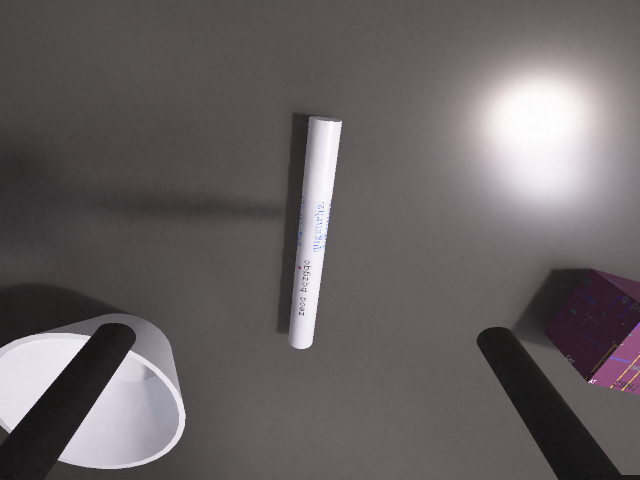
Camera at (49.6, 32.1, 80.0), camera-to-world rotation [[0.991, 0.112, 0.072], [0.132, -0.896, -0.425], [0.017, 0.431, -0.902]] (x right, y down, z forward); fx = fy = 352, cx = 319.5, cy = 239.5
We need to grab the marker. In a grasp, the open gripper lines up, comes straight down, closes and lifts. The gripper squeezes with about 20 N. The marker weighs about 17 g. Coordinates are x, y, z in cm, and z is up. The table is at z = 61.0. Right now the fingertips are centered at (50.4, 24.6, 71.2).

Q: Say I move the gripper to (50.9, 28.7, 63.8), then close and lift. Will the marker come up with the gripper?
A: No.

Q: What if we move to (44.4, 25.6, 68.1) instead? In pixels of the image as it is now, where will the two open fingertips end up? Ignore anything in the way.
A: (5, 241) and (297, 246)
